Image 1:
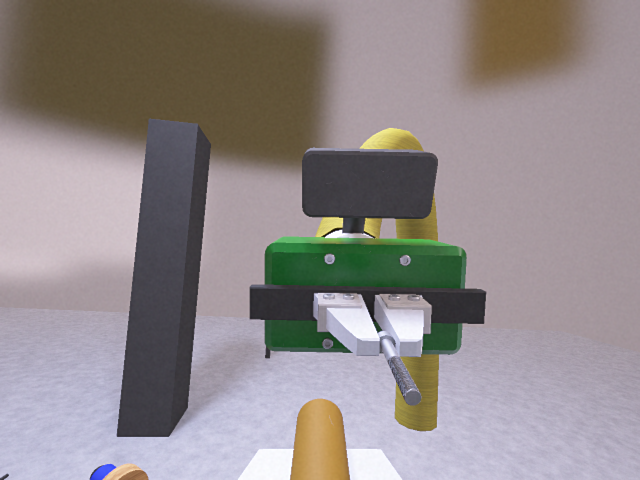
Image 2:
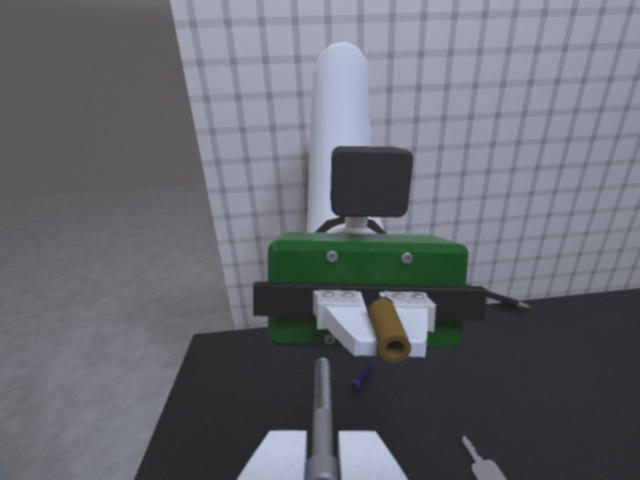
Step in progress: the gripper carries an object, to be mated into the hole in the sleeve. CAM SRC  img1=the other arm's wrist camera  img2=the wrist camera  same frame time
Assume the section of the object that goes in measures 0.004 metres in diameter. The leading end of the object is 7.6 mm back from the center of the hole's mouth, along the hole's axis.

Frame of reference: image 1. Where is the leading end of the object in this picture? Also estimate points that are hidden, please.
(413, 397)

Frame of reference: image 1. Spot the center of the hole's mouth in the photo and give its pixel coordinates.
(320, 421)

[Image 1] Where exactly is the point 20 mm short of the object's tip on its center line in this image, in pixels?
(392, 356)

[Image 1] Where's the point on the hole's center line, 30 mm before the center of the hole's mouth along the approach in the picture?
(320, 358)

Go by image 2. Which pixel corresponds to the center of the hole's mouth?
(395, 349)

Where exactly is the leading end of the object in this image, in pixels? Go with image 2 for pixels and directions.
(322, 364)

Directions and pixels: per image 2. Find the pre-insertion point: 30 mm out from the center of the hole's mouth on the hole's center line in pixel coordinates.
(429, 447)

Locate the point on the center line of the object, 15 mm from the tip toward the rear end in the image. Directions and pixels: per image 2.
(322, 408)

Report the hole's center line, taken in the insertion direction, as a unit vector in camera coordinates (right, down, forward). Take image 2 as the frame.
[0.01, -0.31, 0.95]

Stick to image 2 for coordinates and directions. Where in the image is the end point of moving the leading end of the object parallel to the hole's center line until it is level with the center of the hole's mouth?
(322, 346)

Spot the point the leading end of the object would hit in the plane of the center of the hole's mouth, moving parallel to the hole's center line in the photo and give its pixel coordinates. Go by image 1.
(424, 418)

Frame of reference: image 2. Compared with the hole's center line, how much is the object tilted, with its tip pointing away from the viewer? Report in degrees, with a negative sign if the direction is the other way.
3.0

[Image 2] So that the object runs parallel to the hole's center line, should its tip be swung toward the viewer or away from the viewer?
toward

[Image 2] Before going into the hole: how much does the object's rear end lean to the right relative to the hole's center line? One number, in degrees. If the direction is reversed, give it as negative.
0.7

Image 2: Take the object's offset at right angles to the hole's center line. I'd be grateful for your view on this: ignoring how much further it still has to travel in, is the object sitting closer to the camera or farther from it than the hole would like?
closer
